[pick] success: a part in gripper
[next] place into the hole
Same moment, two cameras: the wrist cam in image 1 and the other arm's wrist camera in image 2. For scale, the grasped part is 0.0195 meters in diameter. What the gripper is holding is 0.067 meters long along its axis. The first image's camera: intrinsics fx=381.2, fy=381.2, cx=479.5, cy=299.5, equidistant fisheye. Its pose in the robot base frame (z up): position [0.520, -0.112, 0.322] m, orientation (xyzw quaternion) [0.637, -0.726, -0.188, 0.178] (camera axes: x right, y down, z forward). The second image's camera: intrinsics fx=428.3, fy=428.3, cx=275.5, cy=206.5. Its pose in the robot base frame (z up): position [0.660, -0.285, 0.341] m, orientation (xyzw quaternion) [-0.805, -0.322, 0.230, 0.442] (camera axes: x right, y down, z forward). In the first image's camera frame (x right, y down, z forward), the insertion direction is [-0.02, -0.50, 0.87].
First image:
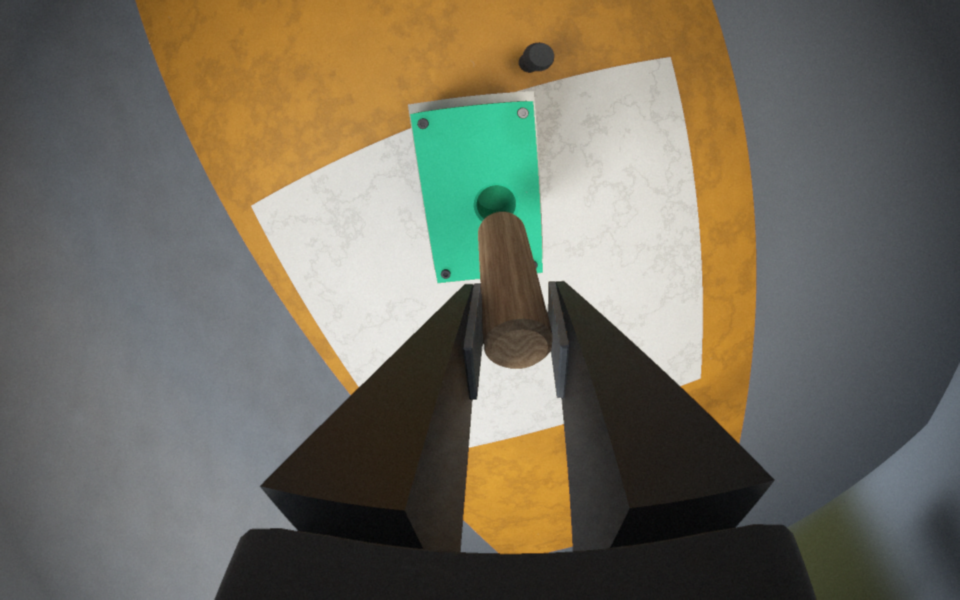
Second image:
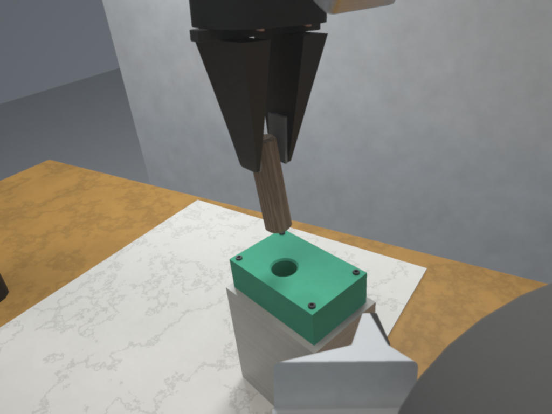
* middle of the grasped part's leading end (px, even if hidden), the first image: [501, 231]
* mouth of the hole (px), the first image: [496, 205]
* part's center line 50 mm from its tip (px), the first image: [513, 309]
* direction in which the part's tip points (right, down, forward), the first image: [-0.03, -0.62, 0.78]
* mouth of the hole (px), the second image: [284, 267]
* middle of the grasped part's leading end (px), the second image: [279, 228]
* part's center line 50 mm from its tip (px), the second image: [265, 162]
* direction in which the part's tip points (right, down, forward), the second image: [0.18, 0.90, 0.39]
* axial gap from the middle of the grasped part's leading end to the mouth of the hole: 0.0343 m
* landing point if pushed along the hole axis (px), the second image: [282, 266]
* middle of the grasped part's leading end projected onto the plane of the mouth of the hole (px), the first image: [496, 208]
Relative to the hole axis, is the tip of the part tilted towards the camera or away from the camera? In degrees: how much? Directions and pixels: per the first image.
towards, 8.6 degrees
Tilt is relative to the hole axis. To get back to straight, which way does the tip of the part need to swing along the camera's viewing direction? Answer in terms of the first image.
Away from the camera
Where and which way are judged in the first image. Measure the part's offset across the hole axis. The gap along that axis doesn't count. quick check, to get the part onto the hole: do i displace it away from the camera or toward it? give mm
toward the camera, 1.5 mm
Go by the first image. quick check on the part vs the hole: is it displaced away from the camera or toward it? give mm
away from the camera, 1.5 mm
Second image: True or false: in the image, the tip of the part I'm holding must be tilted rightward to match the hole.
False
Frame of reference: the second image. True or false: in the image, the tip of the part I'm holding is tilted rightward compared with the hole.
True
